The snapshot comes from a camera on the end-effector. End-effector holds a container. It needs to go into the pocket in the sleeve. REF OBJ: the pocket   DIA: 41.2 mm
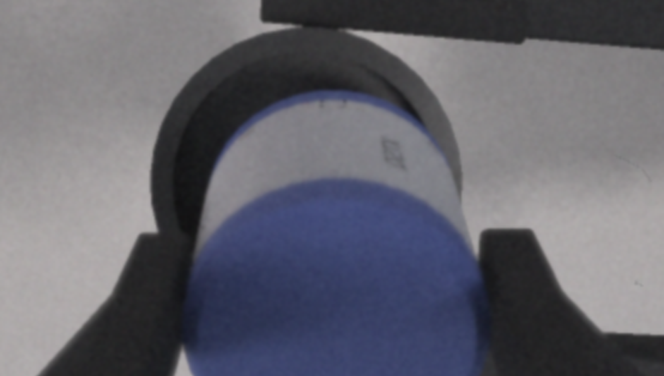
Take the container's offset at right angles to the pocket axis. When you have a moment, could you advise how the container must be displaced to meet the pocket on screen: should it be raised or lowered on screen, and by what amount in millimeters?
Raised, 1.0 mm
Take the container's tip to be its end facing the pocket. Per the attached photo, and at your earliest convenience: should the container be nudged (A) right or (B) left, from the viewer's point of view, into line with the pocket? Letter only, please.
B
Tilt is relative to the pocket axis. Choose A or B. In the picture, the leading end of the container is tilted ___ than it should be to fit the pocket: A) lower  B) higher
B
